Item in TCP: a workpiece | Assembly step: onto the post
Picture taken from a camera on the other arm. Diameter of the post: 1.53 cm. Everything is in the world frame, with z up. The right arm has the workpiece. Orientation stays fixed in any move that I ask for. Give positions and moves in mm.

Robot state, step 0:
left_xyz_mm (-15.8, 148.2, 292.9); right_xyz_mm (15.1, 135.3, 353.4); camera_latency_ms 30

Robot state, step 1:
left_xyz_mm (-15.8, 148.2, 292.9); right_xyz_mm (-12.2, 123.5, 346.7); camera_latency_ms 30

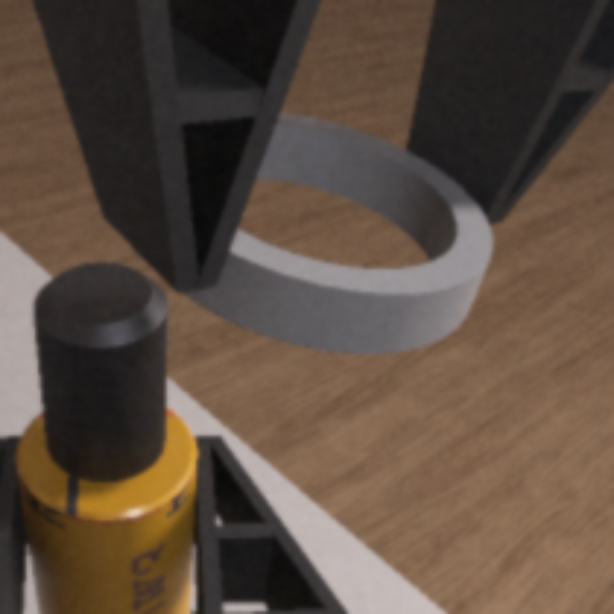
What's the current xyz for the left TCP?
(-15.8, 148.2, 292.9)
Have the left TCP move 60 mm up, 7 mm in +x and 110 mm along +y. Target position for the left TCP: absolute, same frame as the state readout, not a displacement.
(-8.8, 258.2, 352.9)
